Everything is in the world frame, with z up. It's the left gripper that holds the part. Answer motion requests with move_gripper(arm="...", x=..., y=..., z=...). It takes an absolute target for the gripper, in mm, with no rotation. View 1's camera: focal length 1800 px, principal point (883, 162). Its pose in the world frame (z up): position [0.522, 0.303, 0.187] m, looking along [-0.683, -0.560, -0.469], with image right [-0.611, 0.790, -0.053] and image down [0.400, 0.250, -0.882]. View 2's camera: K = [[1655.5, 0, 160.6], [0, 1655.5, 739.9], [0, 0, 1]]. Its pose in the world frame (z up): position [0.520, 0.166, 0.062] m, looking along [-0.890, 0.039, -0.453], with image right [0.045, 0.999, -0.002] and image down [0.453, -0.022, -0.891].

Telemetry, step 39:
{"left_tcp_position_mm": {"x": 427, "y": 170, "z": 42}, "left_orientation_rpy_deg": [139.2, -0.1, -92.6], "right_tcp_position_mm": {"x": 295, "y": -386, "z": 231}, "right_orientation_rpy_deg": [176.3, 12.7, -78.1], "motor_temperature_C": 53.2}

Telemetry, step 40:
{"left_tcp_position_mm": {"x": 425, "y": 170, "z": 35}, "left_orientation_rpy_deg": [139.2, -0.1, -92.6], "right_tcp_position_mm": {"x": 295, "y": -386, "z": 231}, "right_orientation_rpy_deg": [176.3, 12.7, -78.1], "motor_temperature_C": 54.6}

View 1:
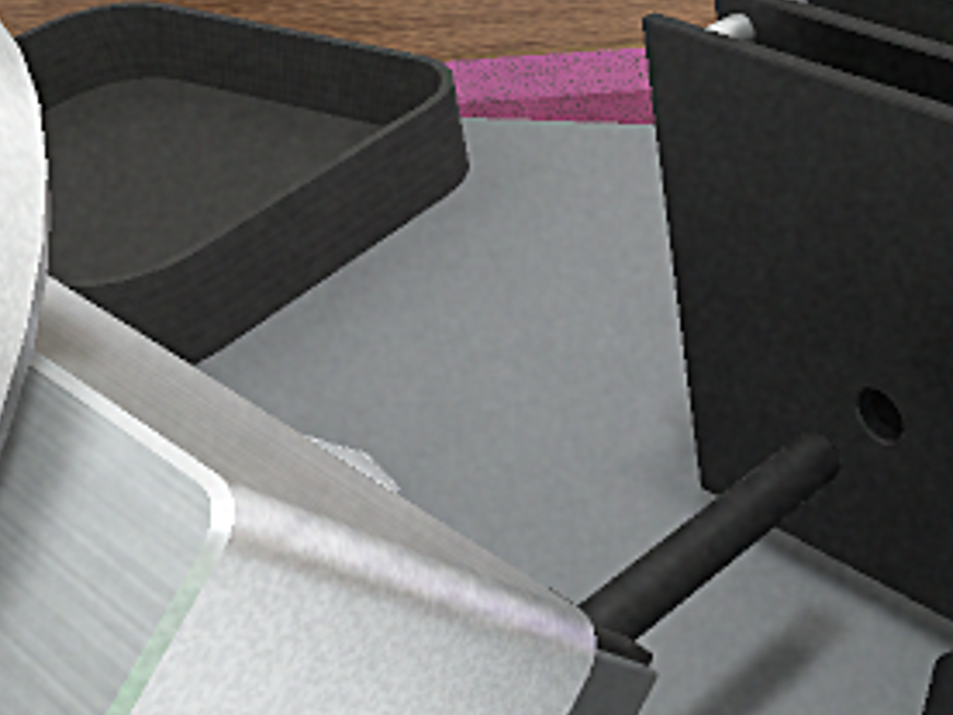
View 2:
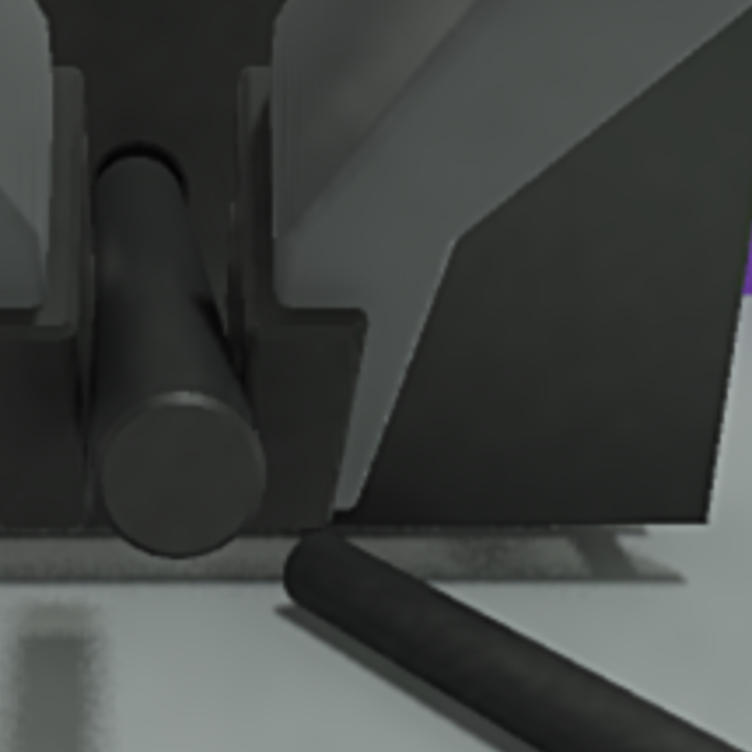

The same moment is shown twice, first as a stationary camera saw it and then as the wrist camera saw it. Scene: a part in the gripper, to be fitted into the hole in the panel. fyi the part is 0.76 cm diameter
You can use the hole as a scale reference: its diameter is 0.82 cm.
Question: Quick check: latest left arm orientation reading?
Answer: [139.2, -0.1, -92.6]
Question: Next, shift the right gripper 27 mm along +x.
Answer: move_gripper(arm="right", x=322, y=-386, z=231)
